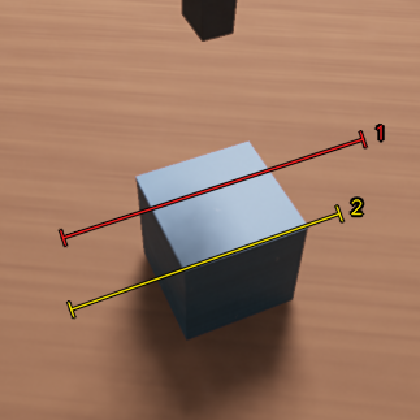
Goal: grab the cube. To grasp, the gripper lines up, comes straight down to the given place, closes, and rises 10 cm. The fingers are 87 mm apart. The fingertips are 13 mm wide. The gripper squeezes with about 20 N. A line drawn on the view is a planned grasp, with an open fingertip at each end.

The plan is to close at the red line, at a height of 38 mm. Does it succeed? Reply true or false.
false
